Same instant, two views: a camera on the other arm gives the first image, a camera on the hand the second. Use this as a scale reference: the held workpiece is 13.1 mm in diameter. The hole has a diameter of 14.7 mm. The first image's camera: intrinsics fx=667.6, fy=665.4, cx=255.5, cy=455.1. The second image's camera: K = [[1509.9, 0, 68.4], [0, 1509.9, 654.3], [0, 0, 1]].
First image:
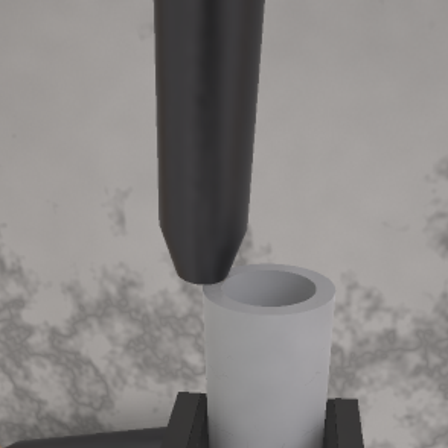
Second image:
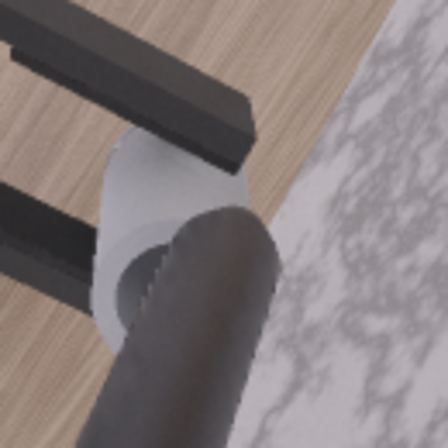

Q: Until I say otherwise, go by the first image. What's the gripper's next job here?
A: Swing the held workpiece's rear end 3.9° left and 9.5° farther from the camera, pivoting on its leading end. Move the held workpiece 10.3 mm right and 3.0 mm closer to the camera. Then guide it straight in.
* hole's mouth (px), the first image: (269, 287)
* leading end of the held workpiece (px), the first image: (202, 270)
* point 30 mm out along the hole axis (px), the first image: (273, 64)
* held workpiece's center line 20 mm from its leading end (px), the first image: (205, 138)
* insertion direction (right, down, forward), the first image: [-0.01, 0.81, 0.59]
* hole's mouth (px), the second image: (174, 300)
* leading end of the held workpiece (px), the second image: (233, 239)
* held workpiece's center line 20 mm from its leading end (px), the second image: (205, 309)
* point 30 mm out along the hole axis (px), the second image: (174, 417)
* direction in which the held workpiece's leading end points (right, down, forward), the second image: [0.23, -0.59, 0.77]
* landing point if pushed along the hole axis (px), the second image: (233, 234)
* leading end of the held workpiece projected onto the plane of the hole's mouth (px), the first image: (202, 280)

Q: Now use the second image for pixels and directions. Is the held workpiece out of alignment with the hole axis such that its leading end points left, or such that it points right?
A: right

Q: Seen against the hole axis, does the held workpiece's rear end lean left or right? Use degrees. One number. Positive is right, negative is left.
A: -10.2

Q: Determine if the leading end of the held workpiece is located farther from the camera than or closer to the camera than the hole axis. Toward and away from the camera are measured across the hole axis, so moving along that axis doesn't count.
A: closer

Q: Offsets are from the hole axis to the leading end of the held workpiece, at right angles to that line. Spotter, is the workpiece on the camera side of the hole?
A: Yes
